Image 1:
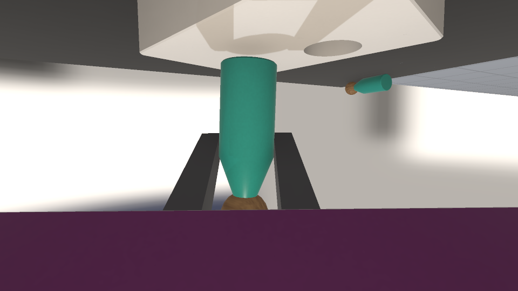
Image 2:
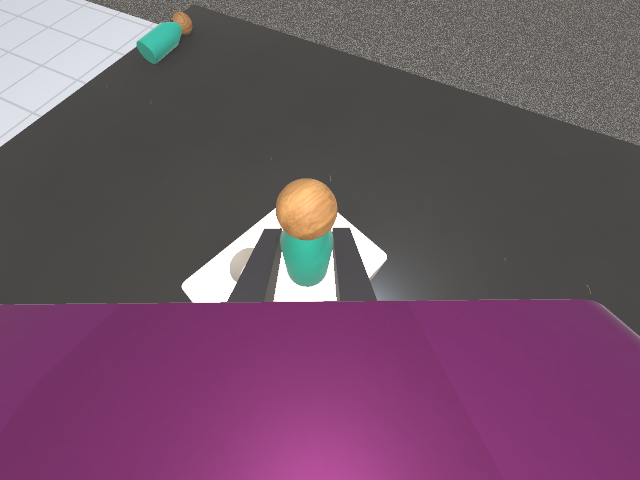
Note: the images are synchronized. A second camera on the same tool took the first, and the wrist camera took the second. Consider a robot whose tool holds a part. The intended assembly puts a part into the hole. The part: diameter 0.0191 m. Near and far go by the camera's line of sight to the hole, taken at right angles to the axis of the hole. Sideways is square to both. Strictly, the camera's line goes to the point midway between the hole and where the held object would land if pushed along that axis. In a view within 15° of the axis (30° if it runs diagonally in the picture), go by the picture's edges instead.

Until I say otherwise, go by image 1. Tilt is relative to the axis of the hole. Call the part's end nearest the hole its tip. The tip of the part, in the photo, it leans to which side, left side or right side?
right
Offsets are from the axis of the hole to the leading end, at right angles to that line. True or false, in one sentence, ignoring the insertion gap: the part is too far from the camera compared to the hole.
False, it is not too far from the camera.
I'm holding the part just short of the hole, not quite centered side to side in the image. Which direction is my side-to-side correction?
Rightward.
